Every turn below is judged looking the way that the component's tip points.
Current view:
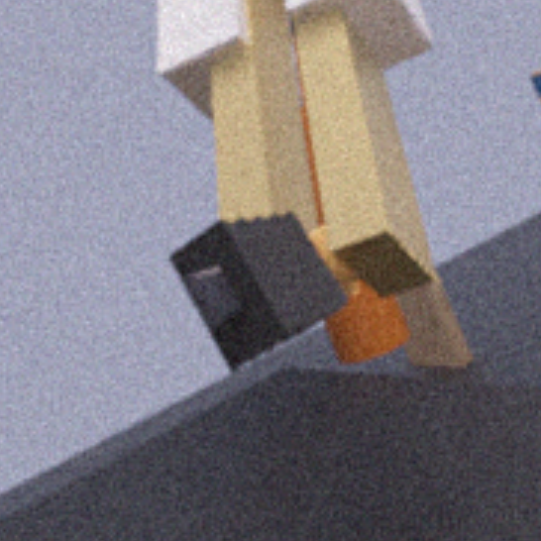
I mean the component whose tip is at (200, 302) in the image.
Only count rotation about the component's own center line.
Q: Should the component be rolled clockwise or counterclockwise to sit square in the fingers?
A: counterclockwise
